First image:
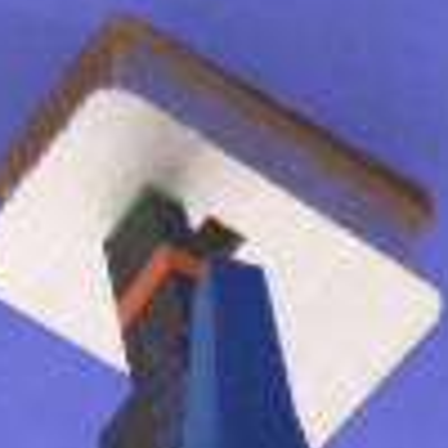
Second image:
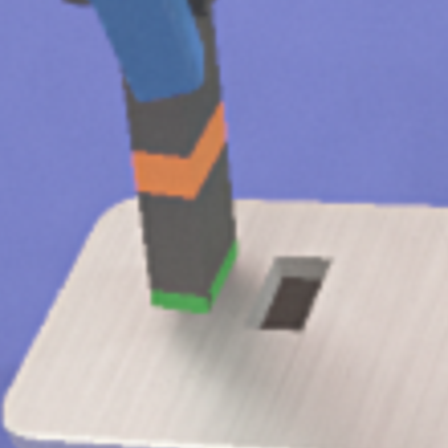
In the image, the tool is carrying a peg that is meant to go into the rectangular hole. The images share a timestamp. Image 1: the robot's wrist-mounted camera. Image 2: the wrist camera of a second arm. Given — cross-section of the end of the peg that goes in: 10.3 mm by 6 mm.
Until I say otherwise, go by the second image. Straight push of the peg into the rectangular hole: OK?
Not yet. Swing the peg's rear end 10° to the left, pivoting on its tip. Shift the peg 9 mm to the right and 5 mm nearer to the camera. Then push it straight in.
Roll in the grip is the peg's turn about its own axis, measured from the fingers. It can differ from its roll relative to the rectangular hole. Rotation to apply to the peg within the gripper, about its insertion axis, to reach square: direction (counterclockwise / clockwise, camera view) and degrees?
counterclockwise, 18°
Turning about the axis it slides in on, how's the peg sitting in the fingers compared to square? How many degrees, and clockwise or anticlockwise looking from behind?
18 degrees clockwise
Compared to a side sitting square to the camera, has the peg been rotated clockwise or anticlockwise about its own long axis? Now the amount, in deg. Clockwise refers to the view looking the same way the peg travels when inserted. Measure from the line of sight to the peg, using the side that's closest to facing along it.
Clockwise, 23°
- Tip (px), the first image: (142, 222)
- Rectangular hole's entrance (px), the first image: (204, 254)
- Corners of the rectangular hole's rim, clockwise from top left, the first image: (208, 213), (248, 238), (200, 294), (161, 270)
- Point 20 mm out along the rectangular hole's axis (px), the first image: (206, 349)
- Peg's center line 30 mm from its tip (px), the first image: (180, 364)
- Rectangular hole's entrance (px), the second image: (288, 292)
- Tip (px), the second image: (195, 280)
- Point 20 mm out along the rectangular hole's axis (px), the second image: (242, 145)
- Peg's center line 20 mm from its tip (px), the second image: (177, 121)
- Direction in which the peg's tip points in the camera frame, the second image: [0.06, 0.81, 0.58]
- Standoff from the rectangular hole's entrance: 1 mm
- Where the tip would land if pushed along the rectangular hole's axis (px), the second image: (199, 289)
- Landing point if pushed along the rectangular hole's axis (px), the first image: (143, 217)
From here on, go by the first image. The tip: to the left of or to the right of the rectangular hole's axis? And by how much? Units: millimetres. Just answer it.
Left, 8 mm
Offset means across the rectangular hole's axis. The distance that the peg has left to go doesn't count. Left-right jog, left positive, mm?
-8 mm
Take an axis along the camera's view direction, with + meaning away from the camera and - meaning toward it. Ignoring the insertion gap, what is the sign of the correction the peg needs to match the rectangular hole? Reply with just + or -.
+
